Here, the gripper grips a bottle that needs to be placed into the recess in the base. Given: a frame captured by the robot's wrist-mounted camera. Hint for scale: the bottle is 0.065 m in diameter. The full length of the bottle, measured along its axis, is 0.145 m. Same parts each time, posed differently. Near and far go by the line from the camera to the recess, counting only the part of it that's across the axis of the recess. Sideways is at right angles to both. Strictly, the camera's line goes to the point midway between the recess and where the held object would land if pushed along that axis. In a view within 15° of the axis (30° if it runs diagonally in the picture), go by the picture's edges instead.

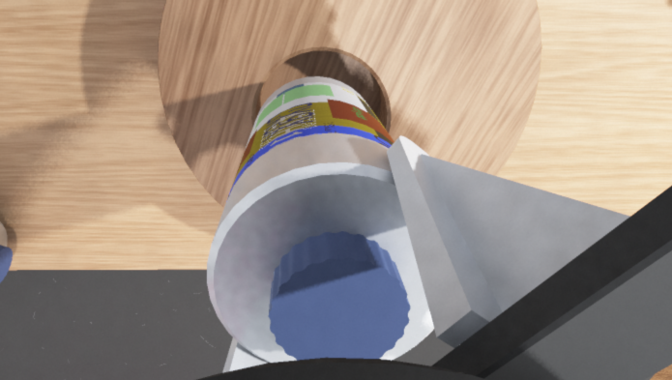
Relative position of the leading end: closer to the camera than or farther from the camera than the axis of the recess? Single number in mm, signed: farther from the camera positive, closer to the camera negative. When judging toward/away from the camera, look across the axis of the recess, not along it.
4.1

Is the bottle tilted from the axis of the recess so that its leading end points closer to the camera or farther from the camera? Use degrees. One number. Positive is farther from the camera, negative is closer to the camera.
3

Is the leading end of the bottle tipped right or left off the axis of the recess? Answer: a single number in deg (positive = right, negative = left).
-2
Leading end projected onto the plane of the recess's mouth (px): [315, 129]

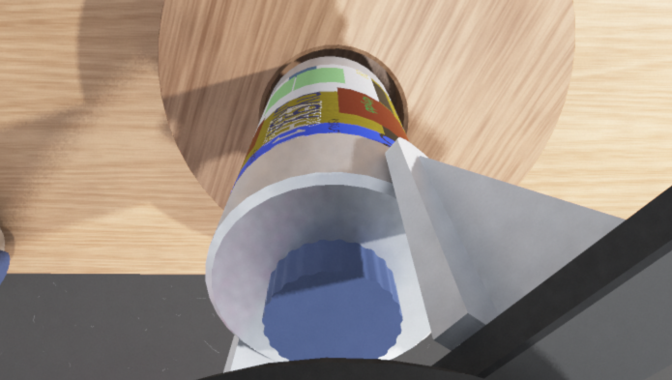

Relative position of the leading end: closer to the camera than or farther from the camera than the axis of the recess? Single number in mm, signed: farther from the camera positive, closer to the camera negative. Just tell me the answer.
-2.2

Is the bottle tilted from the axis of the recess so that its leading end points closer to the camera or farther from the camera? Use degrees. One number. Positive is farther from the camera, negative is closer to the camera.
0

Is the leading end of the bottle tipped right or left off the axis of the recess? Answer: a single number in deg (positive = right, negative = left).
0
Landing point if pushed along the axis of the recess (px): [329, 121]

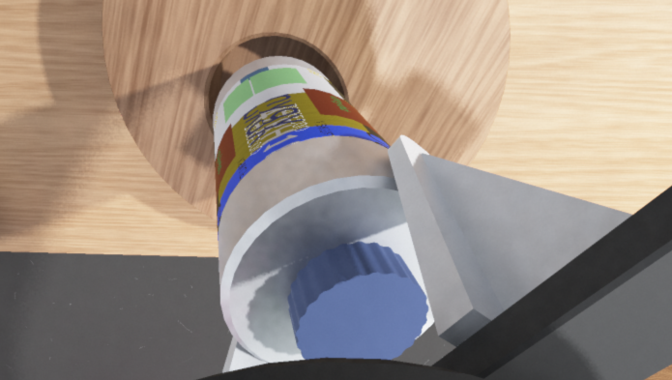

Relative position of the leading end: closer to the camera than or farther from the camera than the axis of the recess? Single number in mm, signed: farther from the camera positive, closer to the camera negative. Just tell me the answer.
0.1

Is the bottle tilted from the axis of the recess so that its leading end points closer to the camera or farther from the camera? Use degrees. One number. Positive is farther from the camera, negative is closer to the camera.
6

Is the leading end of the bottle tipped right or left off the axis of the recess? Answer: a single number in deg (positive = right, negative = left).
-14
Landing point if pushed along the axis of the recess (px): [281, 113]

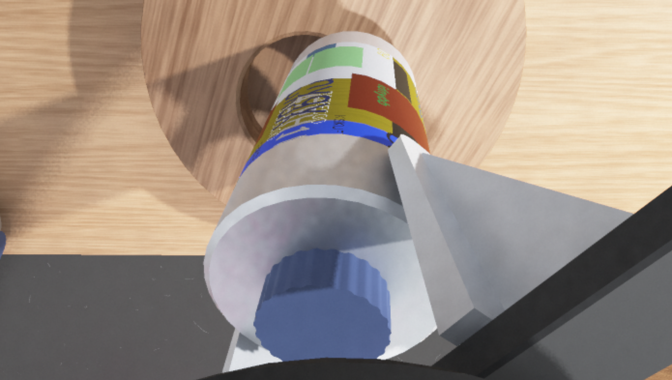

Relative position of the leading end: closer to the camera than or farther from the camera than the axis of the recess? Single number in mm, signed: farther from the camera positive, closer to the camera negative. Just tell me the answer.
-10.5

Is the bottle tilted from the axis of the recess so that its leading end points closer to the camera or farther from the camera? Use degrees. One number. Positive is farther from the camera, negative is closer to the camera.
-6

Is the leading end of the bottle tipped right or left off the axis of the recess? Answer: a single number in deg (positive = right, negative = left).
5
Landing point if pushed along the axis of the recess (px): [347, 87]

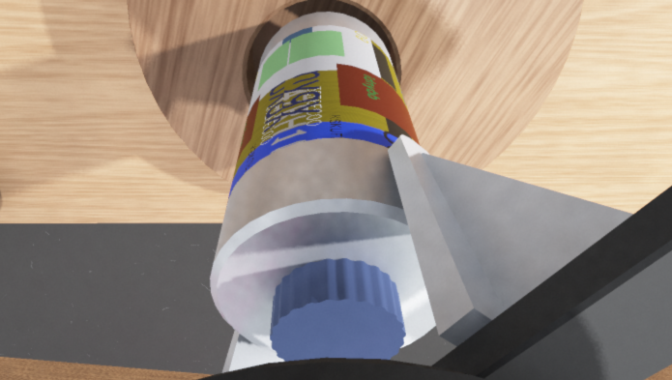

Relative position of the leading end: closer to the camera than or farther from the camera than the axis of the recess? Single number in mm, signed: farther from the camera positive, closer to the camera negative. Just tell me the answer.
-1.1

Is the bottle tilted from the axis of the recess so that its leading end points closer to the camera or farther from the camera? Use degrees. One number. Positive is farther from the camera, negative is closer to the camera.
0

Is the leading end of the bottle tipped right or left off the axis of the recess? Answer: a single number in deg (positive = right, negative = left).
0
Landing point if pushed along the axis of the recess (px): [325, 80]
